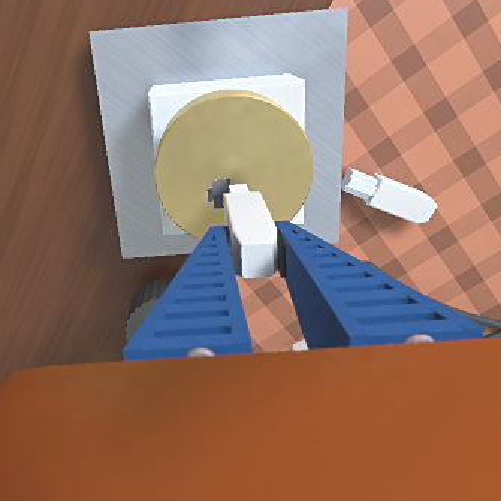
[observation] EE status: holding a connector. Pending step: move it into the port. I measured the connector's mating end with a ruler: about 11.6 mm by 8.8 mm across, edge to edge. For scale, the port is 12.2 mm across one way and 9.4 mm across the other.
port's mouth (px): (222, 194)
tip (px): (238, 198)
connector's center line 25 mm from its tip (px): (246, 224)
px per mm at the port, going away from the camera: 2.3
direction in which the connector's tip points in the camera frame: [0.02, -0.33, 0.94]
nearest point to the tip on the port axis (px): (223, 200)
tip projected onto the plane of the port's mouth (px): (236, 192)
